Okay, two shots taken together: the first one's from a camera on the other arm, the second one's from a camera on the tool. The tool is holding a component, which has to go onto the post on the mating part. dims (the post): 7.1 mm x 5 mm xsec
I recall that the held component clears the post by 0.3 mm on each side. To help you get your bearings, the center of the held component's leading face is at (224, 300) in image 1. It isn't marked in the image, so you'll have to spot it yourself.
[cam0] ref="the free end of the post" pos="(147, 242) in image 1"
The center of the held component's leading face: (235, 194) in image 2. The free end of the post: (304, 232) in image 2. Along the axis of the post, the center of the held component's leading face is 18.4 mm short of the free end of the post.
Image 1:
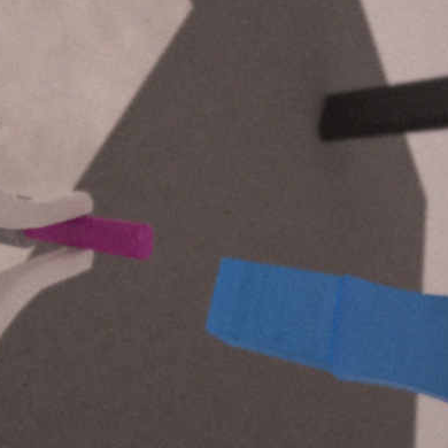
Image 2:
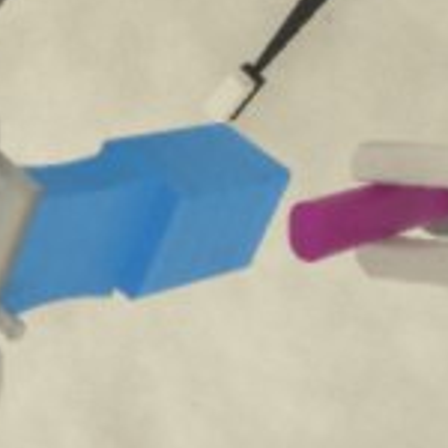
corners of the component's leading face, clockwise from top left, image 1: (221, 256), (243, 275), (228, 344), (204, 329)
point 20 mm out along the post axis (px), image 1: (241, 257)
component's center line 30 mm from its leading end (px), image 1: (427, 344)
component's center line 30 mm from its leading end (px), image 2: (40, 236)
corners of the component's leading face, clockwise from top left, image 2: (222, 118), (295, 172), (249, 270), (179, 214)
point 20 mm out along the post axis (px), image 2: (206, 261)
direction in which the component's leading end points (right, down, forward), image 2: [0.71, -0.01, 0.71]
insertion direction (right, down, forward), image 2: [0.68, -0.02, 0.73]
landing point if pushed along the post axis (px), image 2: (324, 172)
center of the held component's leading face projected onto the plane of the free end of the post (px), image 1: (138, 281)
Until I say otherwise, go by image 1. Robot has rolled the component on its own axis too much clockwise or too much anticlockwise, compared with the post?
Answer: clockwise
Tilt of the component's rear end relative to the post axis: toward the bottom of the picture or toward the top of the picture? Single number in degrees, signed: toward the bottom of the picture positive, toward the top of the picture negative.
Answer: -0.4
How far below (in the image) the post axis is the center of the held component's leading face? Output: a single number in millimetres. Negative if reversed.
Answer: 8
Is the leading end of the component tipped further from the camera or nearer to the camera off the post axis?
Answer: nearer
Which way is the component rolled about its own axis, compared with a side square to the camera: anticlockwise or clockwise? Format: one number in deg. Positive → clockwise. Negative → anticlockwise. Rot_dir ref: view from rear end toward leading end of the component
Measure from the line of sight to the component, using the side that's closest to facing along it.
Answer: 11.3
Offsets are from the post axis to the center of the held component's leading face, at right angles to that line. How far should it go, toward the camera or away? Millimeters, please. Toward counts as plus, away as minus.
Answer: -1 mm
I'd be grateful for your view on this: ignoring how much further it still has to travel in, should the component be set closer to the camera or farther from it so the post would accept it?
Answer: farther
